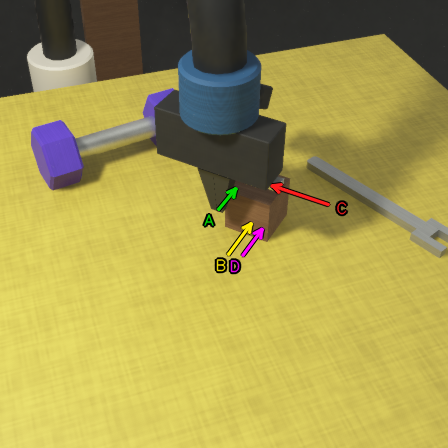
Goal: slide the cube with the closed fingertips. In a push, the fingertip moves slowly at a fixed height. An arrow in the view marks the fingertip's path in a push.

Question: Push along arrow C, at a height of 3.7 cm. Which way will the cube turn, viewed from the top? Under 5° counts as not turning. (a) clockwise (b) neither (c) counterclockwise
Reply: c
